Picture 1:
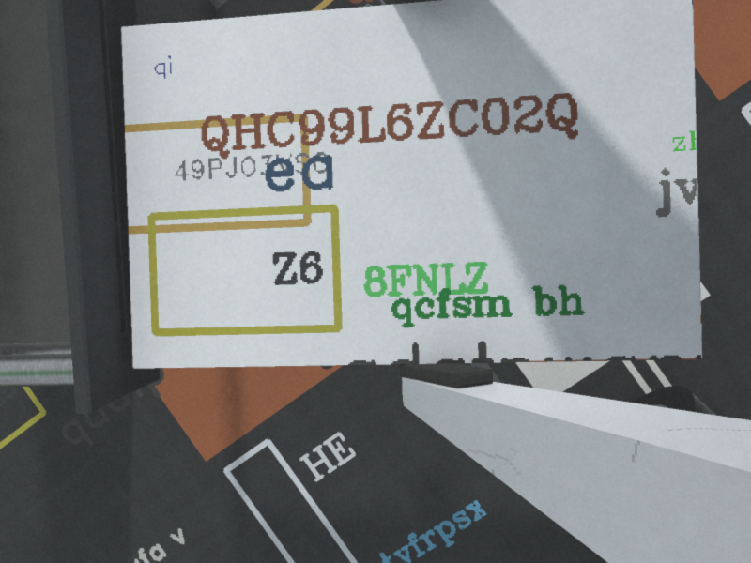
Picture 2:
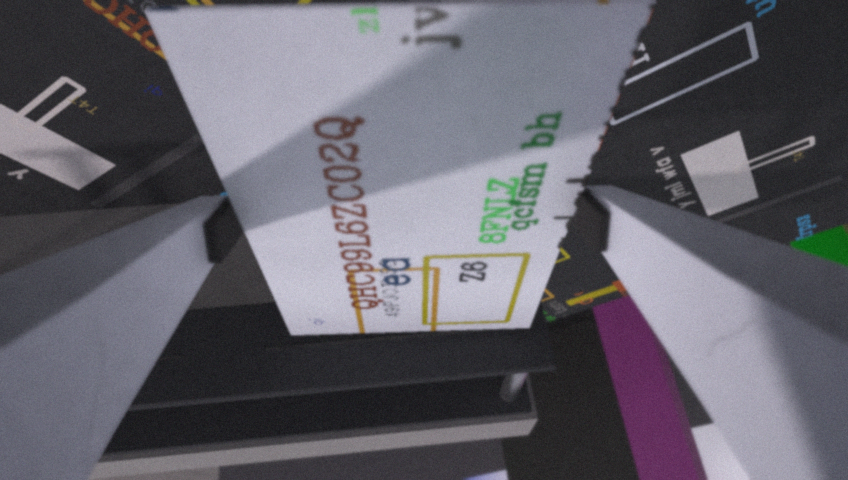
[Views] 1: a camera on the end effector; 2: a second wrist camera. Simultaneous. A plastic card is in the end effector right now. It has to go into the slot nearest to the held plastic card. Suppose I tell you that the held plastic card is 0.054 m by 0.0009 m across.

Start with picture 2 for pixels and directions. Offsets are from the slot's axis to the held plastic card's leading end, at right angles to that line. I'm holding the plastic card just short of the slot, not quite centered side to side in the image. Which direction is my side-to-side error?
Rightward.

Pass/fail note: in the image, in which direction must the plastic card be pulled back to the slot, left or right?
Left

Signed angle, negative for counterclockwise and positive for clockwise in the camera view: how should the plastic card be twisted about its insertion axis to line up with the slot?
-3.6°

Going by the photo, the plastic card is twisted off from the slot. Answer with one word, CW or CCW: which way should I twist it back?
CCW

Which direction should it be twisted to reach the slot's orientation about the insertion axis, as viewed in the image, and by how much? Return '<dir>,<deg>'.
counterclockwise,3.6
